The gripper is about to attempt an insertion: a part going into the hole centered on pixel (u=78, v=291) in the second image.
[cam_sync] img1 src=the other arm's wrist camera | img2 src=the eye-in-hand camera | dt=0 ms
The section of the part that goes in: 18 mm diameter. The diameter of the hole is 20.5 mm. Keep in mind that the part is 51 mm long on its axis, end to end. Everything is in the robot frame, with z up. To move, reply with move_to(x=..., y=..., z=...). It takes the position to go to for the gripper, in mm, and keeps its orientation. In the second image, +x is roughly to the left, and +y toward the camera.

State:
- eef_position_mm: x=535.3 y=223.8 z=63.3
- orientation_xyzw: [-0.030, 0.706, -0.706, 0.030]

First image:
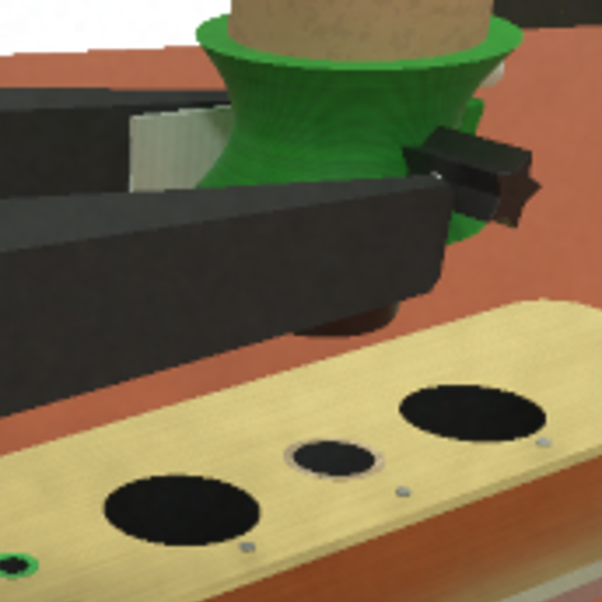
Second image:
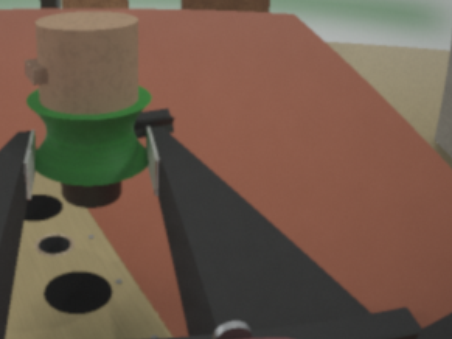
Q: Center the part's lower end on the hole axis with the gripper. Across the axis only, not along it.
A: move_to(x=539.0, y=237.9, z=63.3)
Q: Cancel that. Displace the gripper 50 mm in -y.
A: move_to(x=535.3, y=173.8, z=63.3)
